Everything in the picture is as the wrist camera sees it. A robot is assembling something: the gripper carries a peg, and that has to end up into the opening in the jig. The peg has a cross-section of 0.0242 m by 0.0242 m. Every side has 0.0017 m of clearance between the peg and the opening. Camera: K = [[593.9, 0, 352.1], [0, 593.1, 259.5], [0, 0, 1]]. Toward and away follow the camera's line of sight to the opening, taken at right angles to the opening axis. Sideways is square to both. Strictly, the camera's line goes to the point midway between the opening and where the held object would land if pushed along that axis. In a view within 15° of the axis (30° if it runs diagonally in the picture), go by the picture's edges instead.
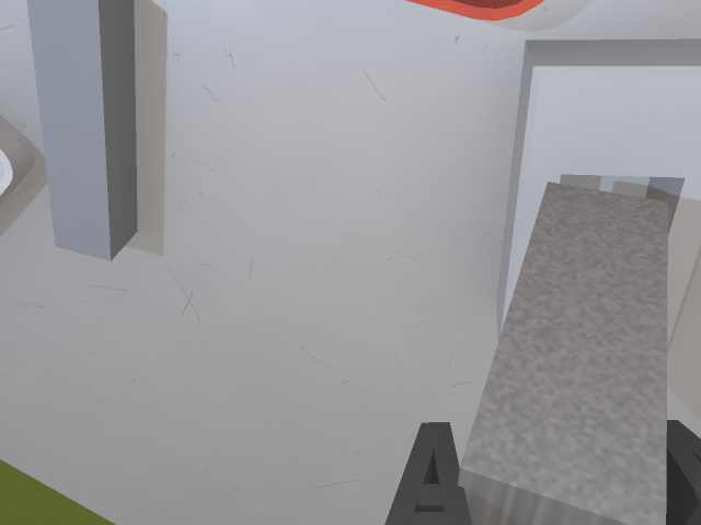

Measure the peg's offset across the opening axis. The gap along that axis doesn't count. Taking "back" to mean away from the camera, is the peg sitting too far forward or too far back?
too far forward
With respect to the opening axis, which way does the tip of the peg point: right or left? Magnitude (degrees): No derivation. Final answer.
Right, 14°
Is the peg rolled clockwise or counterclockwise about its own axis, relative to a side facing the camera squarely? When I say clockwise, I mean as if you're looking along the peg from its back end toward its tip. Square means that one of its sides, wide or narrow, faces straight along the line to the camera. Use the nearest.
Clockwise
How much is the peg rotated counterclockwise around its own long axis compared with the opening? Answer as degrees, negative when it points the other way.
-2
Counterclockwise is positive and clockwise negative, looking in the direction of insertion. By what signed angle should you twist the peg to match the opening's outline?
+2°
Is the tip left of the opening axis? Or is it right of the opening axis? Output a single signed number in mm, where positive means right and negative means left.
-4.3
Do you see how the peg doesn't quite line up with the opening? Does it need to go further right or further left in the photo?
It needs to go further right.
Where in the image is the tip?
[593, 237]
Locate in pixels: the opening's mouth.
[610, 226]
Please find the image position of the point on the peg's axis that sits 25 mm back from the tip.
[581, 308]
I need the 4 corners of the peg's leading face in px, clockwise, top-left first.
[547, 181], [668, 202], [636, 290], [530, 267]
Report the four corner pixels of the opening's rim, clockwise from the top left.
[560, 174], [685, 177], [656, 275], [545, 269]
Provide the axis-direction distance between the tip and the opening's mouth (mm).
14.2 mm
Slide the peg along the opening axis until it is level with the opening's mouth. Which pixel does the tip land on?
[583, 207]
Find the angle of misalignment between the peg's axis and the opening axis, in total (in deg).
14°
